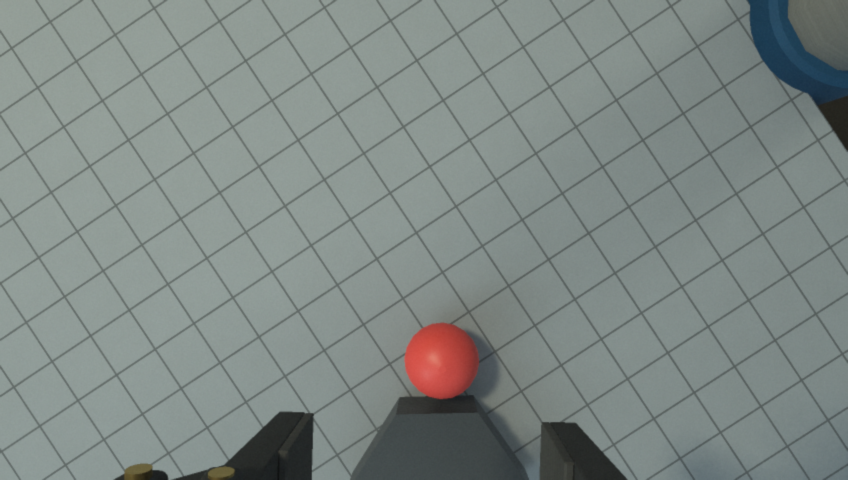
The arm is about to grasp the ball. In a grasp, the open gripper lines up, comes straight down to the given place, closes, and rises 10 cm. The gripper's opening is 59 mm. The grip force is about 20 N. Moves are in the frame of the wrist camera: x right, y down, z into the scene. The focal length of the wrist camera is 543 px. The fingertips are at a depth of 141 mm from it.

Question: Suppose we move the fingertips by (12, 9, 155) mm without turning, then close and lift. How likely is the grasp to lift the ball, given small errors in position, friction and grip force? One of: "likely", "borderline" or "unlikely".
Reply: likely
